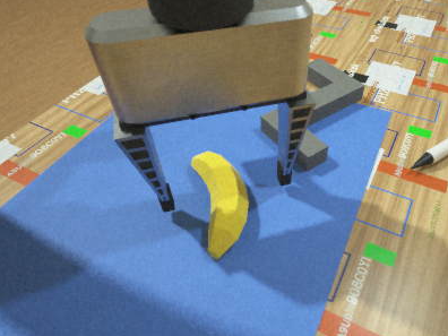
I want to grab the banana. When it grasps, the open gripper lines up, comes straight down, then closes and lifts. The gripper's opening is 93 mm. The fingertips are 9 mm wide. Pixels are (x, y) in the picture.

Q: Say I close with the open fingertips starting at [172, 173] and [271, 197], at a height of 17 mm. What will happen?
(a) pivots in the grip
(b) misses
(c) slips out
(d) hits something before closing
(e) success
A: c
